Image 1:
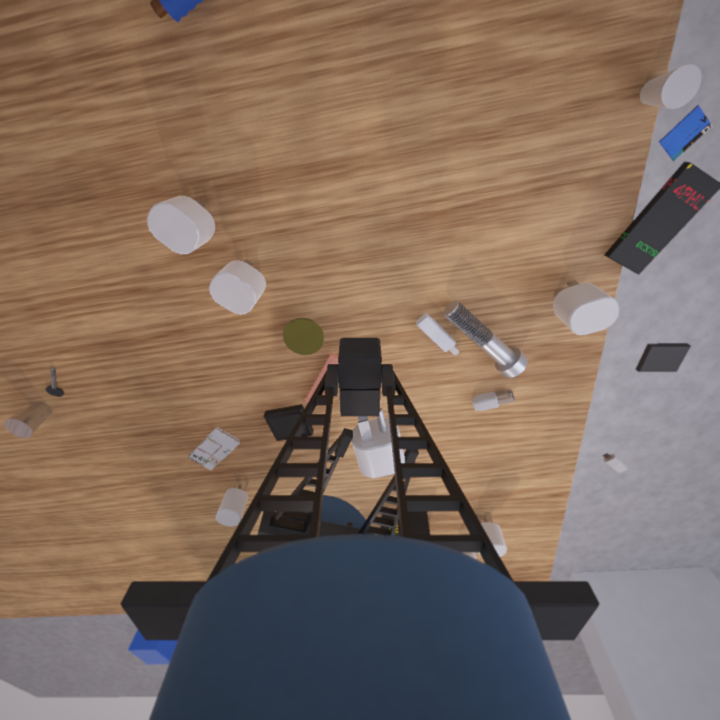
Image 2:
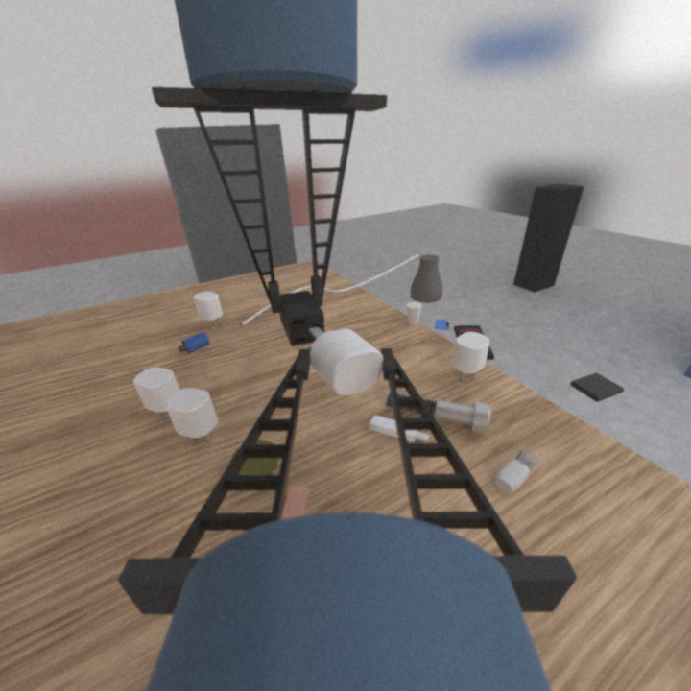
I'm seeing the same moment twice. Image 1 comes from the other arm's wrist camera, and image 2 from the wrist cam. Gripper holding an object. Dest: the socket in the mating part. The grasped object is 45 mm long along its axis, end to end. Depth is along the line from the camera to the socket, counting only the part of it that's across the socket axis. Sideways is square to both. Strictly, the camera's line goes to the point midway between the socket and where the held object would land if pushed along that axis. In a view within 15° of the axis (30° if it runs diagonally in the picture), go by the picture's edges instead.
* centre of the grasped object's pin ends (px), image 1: (369, 411)
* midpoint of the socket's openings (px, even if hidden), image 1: (359, 405)
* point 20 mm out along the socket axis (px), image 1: (359, 429)
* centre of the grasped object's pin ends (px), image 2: (319, 336)
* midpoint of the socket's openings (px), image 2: (307, 329)
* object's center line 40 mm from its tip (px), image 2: (354, 368)
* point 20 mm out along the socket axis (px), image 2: (315, 345)
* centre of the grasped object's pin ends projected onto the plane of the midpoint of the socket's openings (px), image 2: (316, 331)
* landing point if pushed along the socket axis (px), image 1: (369, 402)

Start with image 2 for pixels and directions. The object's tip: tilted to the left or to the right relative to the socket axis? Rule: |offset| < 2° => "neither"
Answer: left

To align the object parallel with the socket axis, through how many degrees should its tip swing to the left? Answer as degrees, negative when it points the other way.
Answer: -10.4

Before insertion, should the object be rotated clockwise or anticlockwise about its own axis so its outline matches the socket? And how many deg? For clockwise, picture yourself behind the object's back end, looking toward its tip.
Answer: anticlockwise, 7.0°

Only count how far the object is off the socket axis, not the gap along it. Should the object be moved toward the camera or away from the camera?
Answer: toward the camera

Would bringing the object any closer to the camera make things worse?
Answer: No

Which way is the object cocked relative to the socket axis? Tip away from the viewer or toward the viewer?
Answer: toward

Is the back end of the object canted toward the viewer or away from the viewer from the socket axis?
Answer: away

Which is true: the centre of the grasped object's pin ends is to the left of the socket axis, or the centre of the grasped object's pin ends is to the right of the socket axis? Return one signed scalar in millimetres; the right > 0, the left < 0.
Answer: +4.6

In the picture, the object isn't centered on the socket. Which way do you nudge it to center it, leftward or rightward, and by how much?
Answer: Leftward, 4.6 mm
